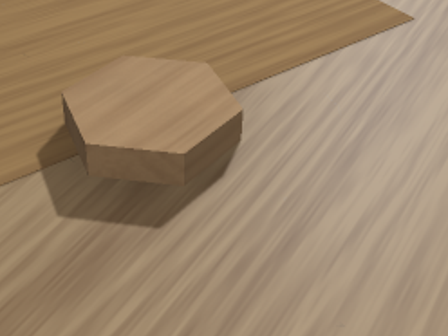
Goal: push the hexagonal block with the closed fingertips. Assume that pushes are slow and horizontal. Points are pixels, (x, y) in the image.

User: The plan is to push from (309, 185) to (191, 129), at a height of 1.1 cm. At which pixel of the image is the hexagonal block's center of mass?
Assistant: (151, 115)

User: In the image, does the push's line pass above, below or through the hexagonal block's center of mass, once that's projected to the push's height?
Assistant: Through it

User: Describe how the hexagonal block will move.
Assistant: It slides along with almost no turn.
